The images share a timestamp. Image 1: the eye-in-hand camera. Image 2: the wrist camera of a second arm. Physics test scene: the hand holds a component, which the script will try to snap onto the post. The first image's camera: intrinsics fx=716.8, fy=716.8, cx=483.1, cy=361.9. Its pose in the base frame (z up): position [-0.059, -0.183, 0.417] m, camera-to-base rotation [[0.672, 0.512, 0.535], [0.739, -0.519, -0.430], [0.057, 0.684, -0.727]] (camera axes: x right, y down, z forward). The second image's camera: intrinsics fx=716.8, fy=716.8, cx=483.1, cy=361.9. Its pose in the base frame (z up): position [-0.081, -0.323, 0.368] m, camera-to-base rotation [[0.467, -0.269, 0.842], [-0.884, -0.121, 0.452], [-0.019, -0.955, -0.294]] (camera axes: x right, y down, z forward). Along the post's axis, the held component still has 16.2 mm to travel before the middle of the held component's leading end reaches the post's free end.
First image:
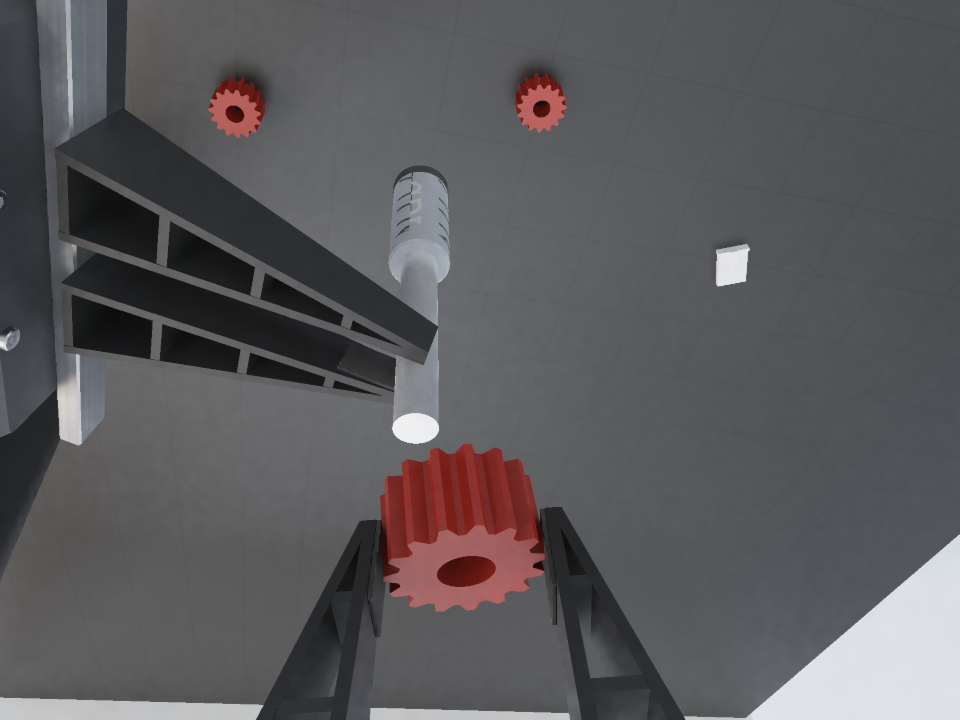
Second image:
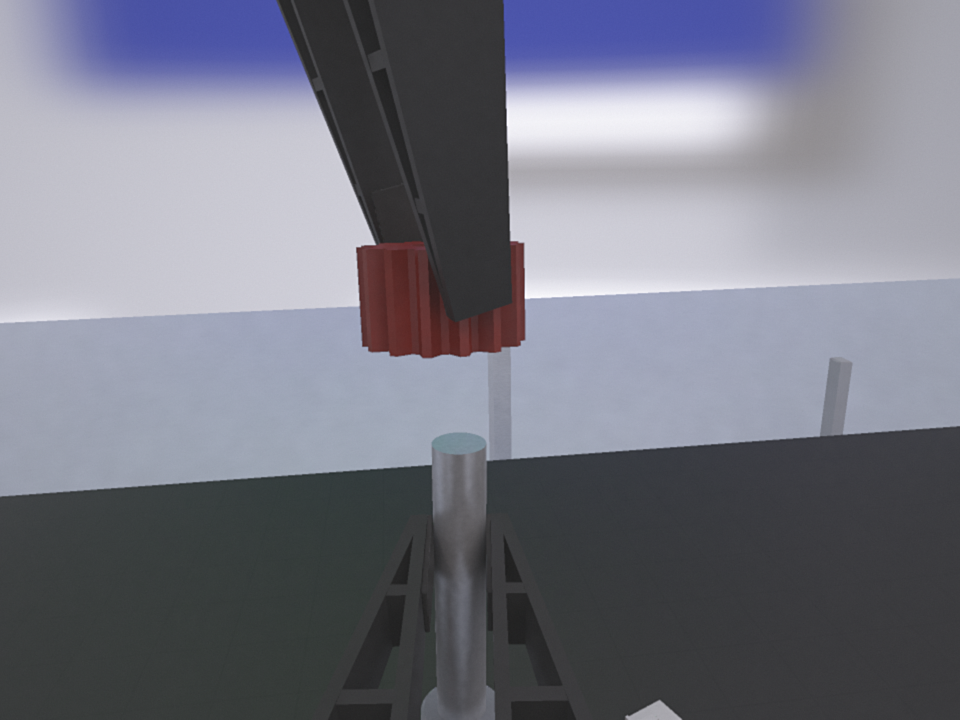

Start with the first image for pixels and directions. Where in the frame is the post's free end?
(415, 428)

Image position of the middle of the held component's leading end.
(455, 492)

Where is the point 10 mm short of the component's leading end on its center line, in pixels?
(461, 537)

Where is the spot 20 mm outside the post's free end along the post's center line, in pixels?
(413, 510)

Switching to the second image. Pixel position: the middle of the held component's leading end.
(444, 341)

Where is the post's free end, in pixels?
(458, 443)

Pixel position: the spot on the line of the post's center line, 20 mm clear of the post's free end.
(457, 331)

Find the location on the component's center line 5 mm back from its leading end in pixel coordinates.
(443, 313)

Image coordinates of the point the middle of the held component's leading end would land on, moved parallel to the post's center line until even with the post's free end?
(445, 426)

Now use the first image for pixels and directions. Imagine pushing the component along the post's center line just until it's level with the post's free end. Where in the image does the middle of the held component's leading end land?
(454, 427)

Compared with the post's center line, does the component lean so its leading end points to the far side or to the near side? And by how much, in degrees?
0°

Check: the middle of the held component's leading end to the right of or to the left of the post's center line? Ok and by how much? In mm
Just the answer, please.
7.9 mm right

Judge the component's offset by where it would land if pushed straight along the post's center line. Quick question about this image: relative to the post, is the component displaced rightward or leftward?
It's displaced rightward.

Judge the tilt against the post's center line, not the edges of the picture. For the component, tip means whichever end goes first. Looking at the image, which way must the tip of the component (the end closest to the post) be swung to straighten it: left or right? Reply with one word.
right

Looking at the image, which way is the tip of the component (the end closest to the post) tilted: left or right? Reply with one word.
left
